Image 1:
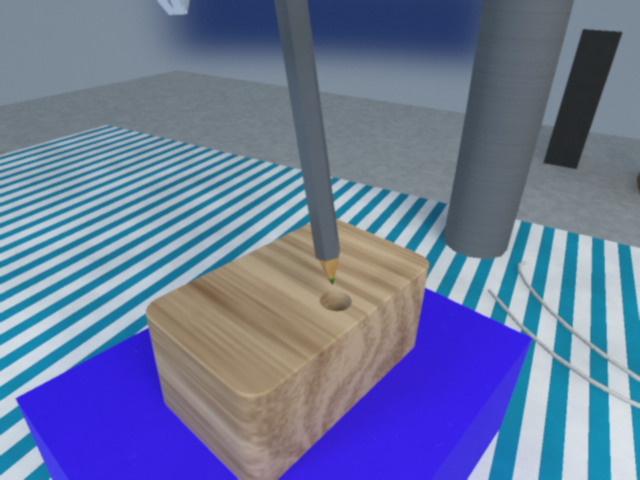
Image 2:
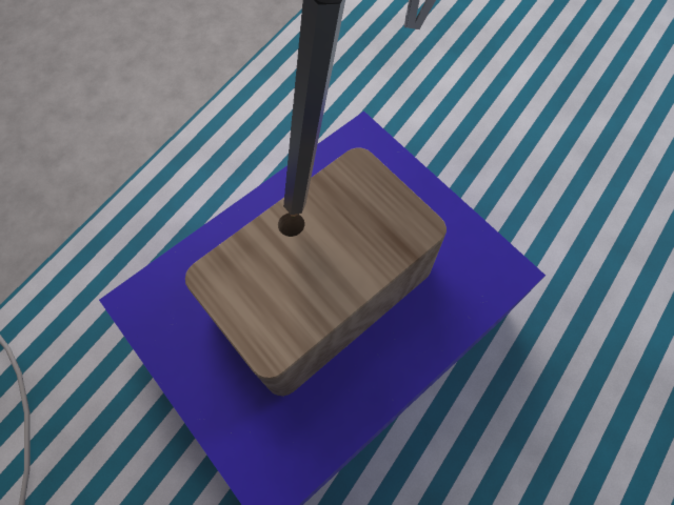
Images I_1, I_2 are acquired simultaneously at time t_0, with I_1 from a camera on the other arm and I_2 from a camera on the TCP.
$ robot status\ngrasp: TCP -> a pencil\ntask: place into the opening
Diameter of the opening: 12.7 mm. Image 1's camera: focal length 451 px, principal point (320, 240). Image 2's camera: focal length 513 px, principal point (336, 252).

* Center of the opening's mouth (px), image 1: (335, 300)
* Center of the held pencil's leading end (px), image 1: (332, 283)
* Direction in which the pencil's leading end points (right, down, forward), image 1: [0.14, 0.89, 0.44]
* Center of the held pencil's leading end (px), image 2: (293, 216)
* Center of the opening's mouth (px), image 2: (291, 224)
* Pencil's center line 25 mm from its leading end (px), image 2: (296, 192)
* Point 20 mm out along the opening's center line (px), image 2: (286, 203)
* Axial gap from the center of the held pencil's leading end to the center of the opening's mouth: 8.3 mm
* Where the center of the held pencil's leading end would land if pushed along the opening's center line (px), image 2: (294, 224)
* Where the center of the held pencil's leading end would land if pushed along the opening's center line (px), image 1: (331, 301)
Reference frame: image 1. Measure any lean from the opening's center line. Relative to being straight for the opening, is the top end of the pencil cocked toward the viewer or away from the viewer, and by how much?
Away from the viewer, 3°
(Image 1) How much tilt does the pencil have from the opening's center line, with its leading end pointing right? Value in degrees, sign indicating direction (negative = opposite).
+10
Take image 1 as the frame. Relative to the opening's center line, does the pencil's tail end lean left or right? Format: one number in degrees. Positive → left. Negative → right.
+10
